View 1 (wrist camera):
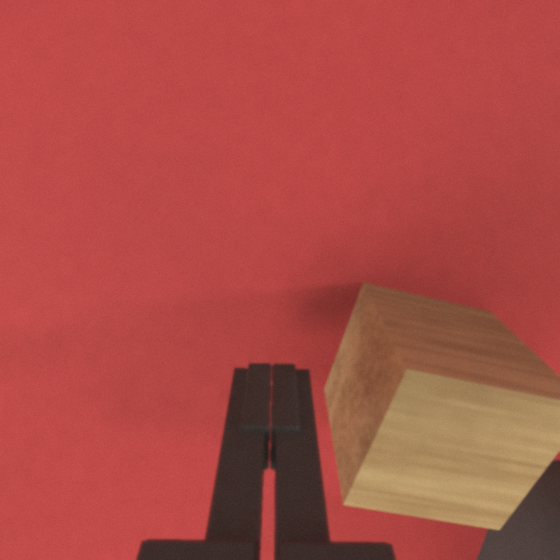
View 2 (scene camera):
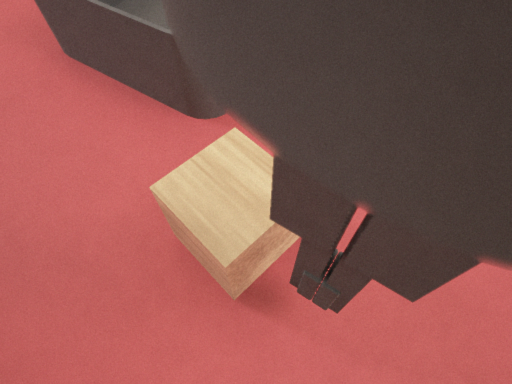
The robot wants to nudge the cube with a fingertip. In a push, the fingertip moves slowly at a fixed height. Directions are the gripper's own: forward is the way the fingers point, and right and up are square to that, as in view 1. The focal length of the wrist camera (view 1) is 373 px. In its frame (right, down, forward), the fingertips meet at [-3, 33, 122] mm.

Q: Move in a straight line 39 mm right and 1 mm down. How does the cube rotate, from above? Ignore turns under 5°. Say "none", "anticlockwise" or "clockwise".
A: clockwise
